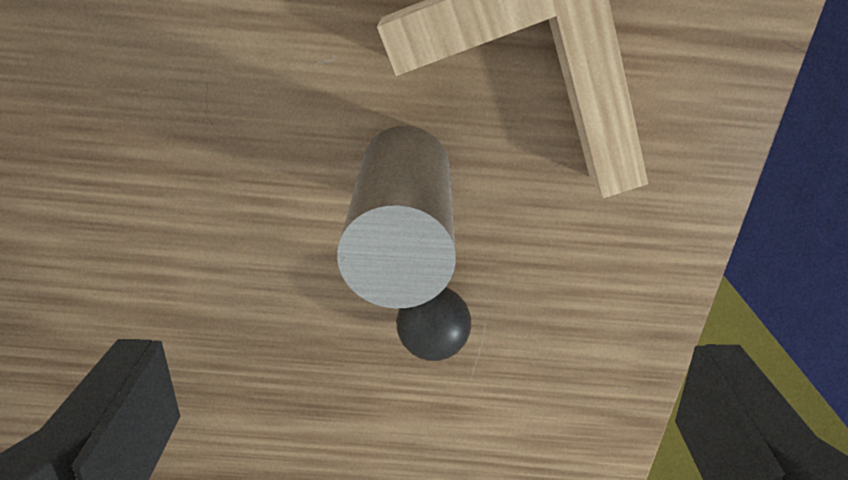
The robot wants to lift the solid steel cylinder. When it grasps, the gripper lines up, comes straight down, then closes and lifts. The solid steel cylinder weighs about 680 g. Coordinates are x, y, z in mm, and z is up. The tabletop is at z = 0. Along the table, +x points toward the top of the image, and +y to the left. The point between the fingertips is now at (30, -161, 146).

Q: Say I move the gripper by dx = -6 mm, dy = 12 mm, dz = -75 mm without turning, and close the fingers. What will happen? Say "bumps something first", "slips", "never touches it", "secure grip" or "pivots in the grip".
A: secure grip

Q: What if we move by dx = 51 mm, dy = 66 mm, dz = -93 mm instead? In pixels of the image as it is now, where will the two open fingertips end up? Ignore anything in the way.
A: (42, 51) and (393, 53)
